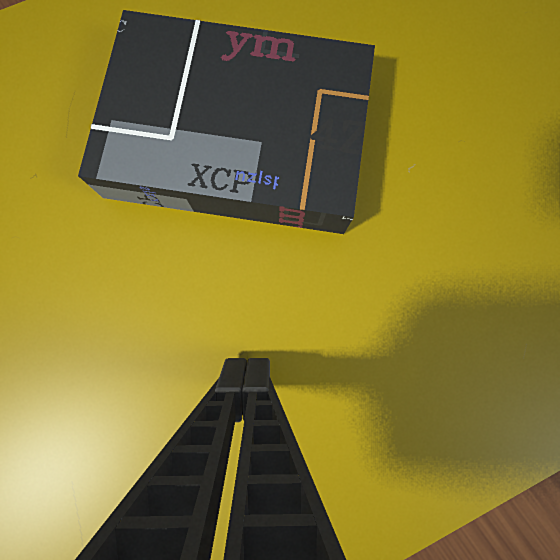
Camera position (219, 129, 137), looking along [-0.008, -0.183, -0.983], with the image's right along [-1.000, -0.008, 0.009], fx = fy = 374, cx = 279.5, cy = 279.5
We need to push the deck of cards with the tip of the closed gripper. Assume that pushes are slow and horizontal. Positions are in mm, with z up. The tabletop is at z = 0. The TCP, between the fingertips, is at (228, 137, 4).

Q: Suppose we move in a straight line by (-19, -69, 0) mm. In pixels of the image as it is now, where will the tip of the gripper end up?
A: (302, 184)

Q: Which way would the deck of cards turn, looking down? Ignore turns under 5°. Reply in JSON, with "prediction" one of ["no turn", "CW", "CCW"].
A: {"prediction": "CCW"}

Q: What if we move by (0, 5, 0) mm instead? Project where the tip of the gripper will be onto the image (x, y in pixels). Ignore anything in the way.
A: (247, 386)

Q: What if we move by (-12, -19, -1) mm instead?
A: (282, 316)

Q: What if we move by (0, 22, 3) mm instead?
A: (245, 443)
